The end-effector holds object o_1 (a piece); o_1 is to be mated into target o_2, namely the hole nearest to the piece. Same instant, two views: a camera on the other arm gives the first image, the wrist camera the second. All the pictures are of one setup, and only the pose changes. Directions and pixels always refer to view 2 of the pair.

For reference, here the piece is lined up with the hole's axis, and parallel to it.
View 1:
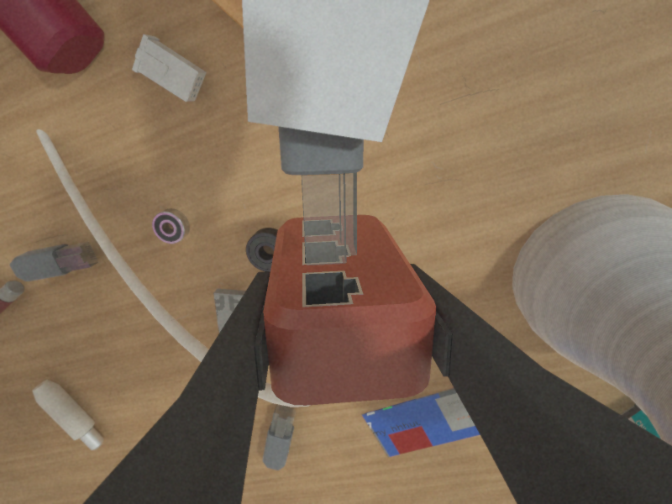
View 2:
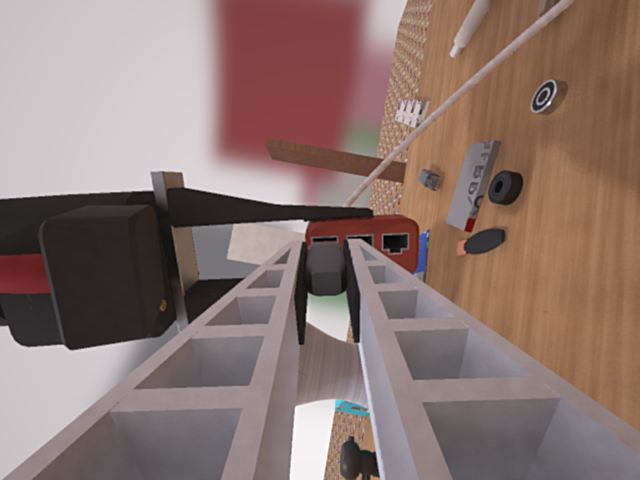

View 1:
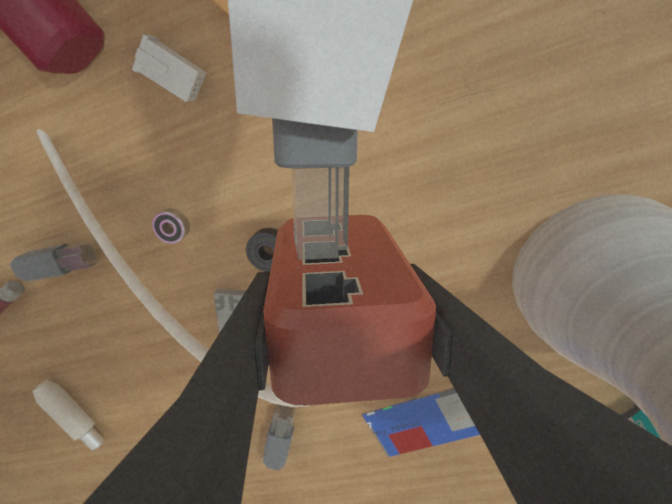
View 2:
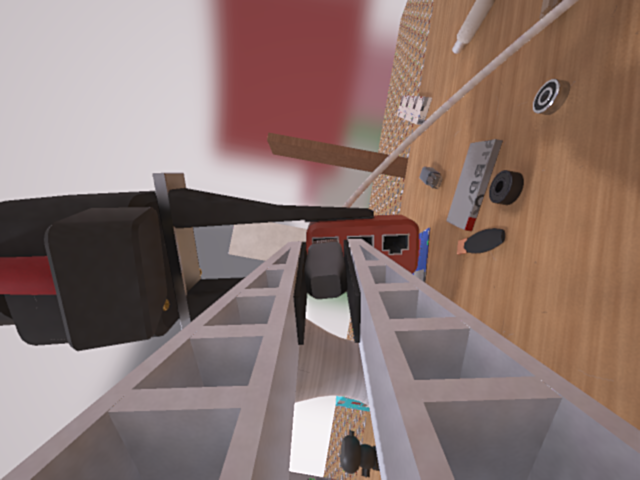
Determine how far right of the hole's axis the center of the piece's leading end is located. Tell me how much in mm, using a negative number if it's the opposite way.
0.1

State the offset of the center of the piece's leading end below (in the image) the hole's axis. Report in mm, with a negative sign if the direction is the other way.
-1.7

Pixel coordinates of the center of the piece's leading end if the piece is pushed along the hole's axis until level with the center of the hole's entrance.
(325, 242)

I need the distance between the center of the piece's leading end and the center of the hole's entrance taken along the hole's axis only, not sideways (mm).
8.0 mm
